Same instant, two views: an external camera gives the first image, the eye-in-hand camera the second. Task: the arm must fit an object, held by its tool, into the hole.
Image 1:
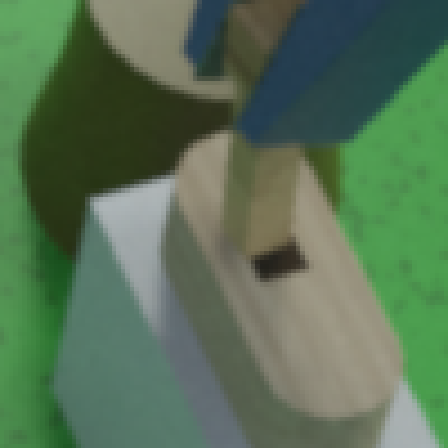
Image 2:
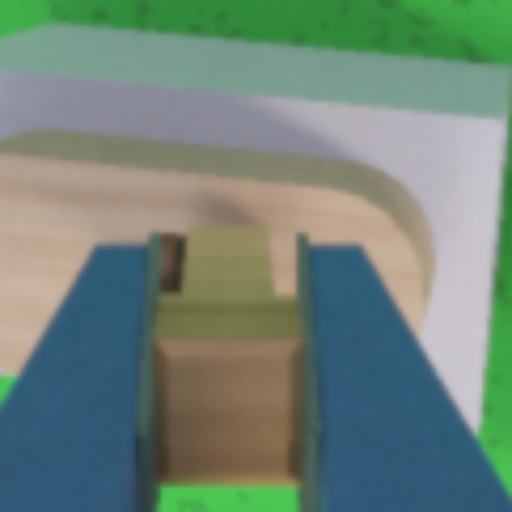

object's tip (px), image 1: (254, 234)
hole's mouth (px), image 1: (274, 253)
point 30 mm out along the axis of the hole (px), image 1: (307, 134)
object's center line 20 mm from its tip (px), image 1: (266, 137)
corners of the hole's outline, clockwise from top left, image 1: (238, 239), (288, 224), (310, 268), (260, 283)
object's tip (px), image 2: (228, 265)
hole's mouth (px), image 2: (191, 278)
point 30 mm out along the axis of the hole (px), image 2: (117, 361)
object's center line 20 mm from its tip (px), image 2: (228, 323)
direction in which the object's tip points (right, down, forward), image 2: [0.00, -0.03, 1.00]
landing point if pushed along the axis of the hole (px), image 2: (230, 264)
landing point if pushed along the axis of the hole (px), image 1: (253, 237)
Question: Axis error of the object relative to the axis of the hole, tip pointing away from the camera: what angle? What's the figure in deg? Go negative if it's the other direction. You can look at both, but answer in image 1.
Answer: -8
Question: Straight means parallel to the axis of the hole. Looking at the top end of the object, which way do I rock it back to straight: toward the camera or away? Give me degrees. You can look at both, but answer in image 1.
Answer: Toward the camera, 8°
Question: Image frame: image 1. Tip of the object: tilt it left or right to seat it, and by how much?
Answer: Left by 5°
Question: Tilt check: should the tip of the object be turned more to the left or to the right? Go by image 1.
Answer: left
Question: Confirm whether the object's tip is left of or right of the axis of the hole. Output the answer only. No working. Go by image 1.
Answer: left
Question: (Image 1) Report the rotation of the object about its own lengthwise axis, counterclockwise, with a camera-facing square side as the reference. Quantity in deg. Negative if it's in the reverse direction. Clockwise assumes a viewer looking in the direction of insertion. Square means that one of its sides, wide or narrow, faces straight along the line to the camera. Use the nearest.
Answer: +34
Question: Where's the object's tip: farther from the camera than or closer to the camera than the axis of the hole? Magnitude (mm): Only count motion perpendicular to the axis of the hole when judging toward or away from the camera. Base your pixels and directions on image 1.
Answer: 1.8 mm farther
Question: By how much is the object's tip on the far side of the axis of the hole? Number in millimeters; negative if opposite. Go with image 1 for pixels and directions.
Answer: +1.8
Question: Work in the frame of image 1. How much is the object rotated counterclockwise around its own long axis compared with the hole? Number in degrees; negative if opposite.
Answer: +4
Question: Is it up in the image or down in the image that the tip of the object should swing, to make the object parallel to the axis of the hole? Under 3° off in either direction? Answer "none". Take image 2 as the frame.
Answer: none
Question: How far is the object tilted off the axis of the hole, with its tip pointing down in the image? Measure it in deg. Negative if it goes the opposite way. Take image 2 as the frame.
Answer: -1
